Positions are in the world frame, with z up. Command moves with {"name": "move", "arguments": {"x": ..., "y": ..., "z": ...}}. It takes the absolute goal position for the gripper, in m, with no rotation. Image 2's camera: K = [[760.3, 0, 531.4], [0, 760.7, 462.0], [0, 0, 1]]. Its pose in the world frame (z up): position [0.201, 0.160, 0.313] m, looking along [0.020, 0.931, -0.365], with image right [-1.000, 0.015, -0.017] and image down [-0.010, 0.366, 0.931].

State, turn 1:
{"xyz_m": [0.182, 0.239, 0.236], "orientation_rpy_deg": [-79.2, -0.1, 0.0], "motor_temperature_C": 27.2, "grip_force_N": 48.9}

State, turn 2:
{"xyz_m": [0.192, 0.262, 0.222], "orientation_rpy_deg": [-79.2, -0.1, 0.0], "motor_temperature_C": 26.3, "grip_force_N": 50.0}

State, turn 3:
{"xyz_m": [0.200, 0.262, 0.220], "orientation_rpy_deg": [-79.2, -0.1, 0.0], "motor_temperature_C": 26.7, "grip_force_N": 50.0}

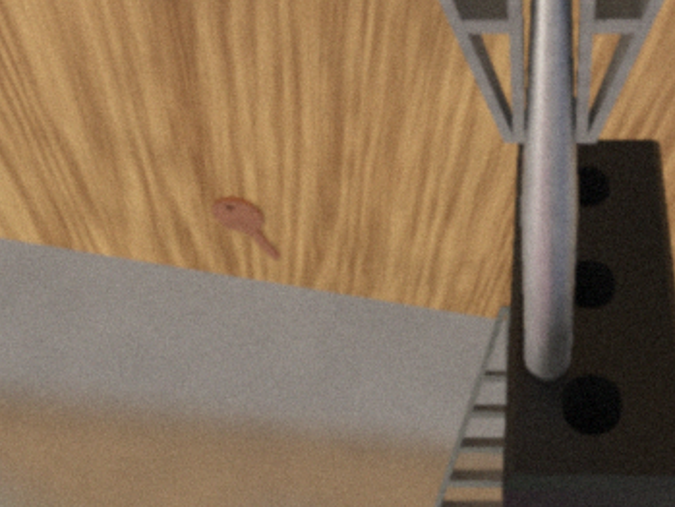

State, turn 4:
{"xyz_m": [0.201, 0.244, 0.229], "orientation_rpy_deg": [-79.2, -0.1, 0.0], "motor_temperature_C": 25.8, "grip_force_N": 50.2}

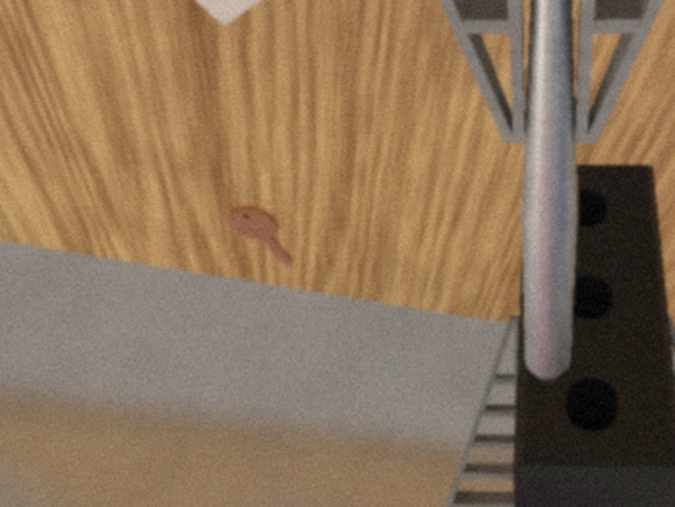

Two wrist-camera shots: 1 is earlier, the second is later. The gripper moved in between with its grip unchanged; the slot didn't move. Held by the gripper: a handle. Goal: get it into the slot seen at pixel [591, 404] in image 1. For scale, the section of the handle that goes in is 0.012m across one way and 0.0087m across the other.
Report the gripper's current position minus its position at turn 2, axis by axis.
[0.009, -0.018, 0.007]

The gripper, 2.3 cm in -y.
{"name": "move", "arguments": {"x": 0.201, "y": 0.221, "z": 0.229}}
